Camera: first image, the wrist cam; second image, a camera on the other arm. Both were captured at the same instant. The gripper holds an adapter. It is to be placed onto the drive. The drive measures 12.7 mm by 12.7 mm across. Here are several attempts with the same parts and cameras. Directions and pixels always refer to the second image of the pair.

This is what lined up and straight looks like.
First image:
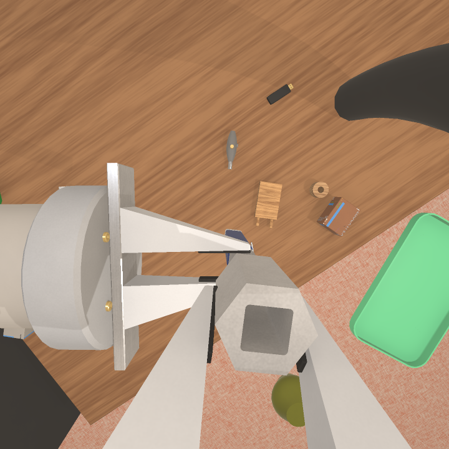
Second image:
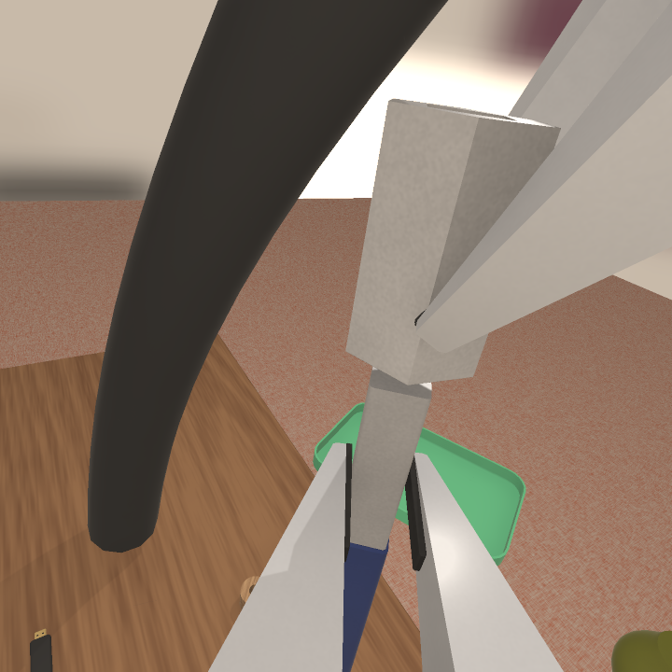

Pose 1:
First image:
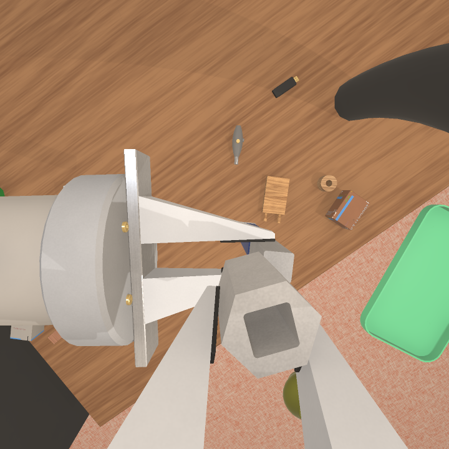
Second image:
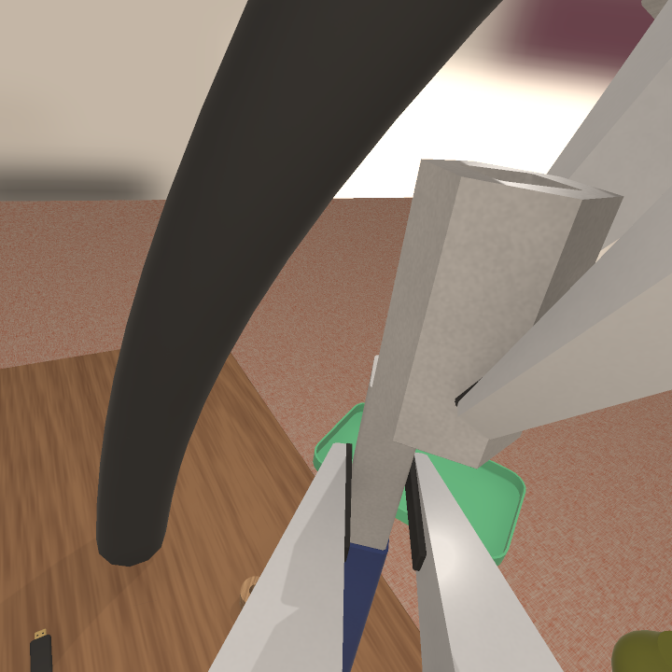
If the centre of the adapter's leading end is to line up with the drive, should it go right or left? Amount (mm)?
Left, 9.8 mm
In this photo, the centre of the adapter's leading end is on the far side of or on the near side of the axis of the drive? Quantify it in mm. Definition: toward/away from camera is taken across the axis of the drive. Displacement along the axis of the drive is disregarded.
Near side, 9.6 mm
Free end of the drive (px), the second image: (401, 375)
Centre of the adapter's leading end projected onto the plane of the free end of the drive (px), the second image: (441, 416)
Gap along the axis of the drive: 0.6 mm
